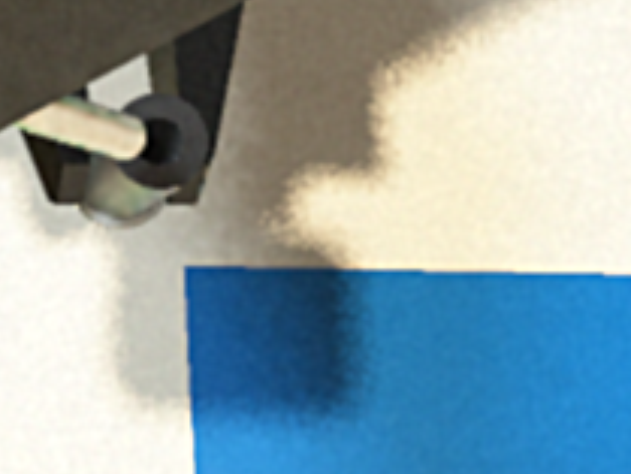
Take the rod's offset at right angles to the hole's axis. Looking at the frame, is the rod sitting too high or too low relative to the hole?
Too low
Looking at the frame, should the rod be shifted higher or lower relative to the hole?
Higher
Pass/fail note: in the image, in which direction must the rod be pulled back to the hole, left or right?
Right
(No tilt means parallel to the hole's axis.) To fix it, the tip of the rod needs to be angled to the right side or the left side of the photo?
It needs to be angled to the left side.
